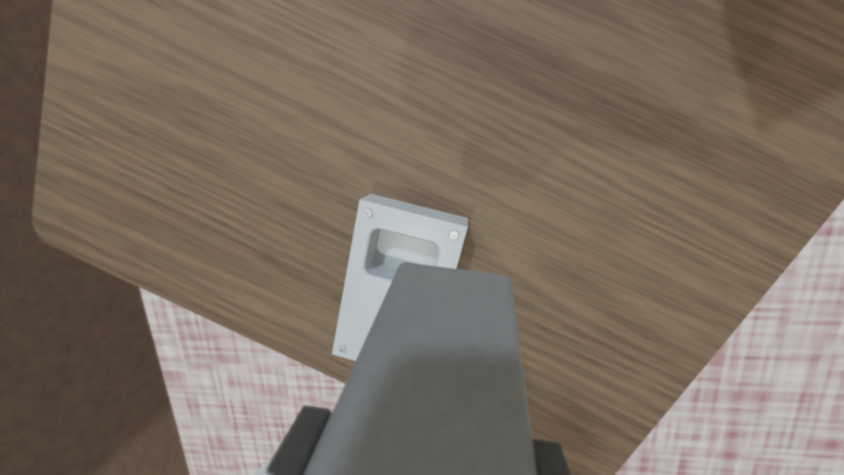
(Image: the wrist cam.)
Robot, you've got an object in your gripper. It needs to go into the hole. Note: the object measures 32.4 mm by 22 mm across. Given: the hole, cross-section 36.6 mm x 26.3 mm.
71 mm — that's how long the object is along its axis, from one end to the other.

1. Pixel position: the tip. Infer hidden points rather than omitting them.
(451, 298)
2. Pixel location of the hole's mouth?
(400, 259)
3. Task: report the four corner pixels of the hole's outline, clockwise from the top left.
(371, 227), (440, 245), (428, 291), (362, 273)
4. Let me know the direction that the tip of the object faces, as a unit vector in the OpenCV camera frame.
[0.16, -0.41, 0.90]
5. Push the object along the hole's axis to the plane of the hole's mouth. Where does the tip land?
(457, 234)
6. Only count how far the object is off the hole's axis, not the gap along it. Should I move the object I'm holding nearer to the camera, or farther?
I should move it farther.
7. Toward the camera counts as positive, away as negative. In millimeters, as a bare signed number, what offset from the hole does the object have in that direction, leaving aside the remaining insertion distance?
23.3
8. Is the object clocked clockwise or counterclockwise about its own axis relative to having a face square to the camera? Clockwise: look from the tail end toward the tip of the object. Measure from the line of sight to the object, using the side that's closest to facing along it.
counterclockwise
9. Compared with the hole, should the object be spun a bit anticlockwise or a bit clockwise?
clockwise
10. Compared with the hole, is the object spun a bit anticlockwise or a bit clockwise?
anticlockwise
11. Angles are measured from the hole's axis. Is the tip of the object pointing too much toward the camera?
Yes
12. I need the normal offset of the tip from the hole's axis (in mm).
32.9
